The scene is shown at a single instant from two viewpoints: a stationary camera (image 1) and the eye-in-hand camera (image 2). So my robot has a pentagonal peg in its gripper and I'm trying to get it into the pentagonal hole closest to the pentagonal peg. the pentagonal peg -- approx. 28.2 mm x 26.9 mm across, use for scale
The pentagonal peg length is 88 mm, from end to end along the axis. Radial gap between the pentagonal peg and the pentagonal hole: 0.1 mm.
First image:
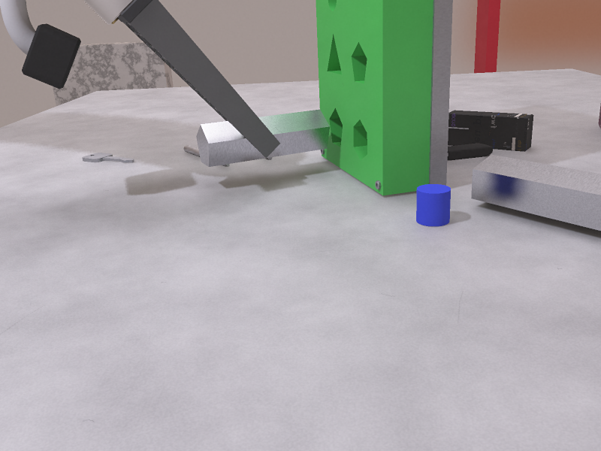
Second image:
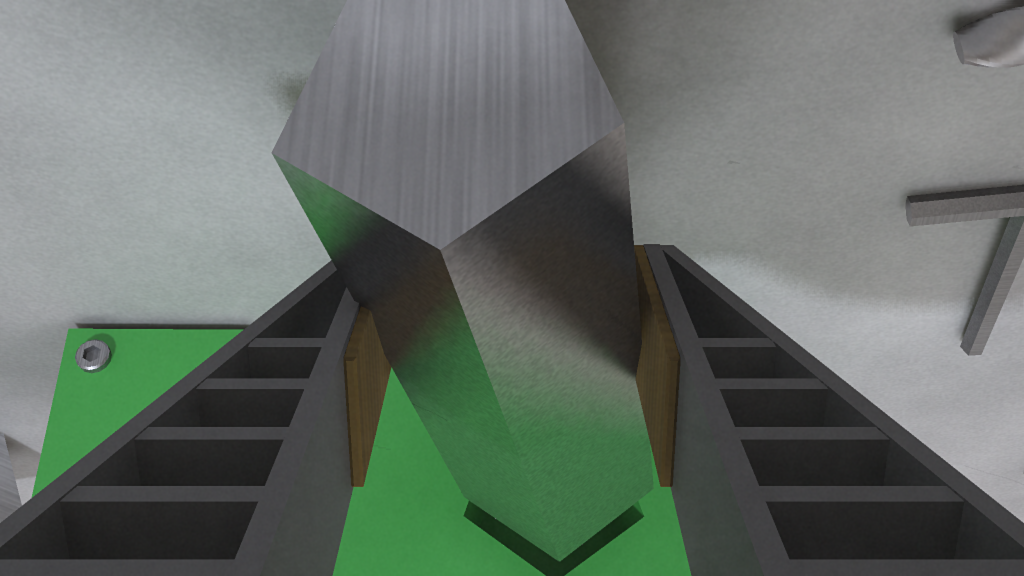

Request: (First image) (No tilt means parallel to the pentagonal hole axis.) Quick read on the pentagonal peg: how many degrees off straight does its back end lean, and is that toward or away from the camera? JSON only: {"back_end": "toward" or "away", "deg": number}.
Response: {"back_end": "toward", "deg": 9}
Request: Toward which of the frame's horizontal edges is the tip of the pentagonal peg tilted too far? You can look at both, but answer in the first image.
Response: Toward the top edge
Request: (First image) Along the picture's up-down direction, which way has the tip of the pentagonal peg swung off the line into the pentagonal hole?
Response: Upward
